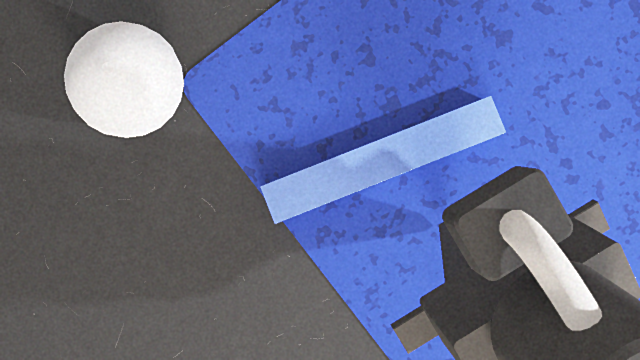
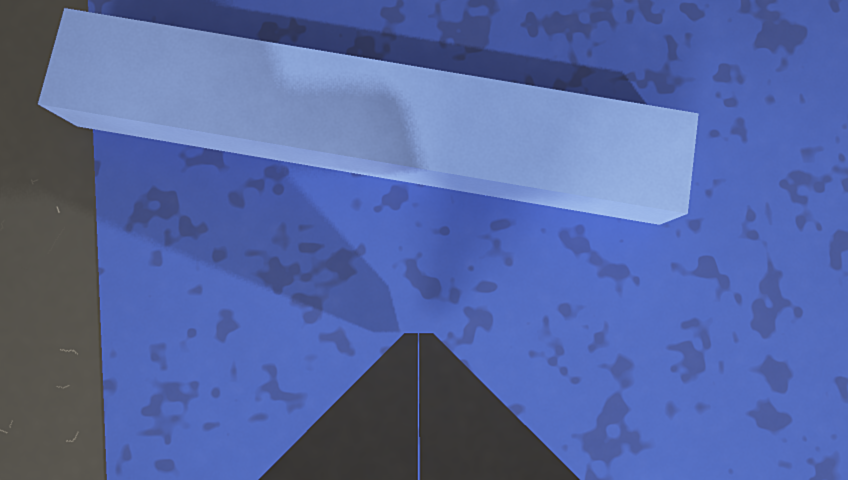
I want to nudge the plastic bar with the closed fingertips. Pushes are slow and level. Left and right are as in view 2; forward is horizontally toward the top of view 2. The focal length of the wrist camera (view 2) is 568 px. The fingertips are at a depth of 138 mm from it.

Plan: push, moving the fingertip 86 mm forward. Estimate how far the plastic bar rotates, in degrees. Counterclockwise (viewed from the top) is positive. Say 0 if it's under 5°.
32

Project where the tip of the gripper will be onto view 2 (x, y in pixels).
(417, 17)

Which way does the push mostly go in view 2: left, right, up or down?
up

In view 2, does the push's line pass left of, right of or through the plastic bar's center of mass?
Right of it

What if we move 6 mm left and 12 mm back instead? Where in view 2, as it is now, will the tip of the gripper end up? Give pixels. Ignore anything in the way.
(393, 400)

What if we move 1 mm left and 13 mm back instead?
(413, 406)

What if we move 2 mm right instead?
(427, 348)

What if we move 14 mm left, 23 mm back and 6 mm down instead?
(363, 441)

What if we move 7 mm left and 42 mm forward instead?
(390, 180)
